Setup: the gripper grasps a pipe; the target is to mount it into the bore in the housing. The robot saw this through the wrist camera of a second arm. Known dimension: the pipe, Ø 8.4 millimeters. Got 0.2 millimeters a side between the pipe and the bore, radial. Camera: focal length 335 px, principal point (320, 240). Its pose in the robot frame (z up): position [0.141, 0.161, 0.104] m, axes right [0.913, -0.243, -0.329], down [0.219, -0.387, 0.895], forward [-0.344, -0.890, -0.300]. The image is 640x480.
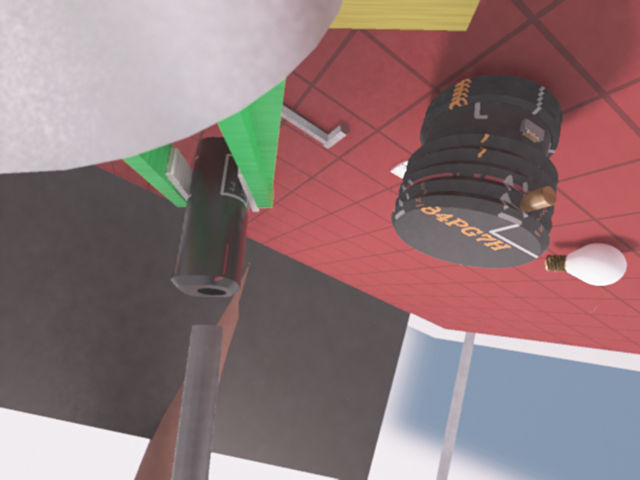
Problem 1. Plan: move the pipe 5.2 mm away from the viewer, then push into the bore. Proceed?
Yes. It's already straight, so go ahead.
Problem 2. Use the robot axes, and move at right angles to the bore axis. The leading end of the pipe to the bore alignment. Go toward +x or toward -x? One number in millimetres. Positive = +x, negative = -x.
-2.9
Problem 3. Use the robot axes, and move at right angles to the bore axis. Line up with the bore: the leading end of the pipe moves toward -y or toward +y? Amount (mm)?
-y, 4.2 mm
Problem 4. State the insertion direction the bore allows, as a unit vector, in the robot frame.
[-0.33, -0.01, -0.94]
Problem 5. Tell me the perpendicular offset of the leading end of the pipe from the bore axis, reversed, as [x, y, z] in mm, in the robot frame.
[-2.9, -4.2, 1.0]
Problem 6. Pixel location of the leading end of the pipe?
(207, 327)
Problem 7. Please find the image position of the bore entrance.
(211, 292)
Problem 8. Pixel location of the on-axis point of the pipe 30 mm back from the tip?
(193, 453)
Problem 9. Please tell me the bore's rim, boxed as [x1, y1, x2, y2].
[196, 288, 226, 295]
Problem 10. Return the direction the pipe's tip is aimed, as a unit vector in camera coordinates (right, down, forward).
[-0.01, -0.92, 0.39]
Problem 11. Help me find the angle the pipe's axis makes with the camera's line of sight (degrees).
82 degrees
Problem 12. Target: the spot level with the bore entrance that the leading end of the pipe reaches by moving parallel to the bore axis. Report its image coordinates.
(213, 287)
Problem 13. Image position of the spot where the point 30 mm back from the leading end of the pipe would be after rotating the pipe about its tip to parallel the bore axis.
(189, 453)
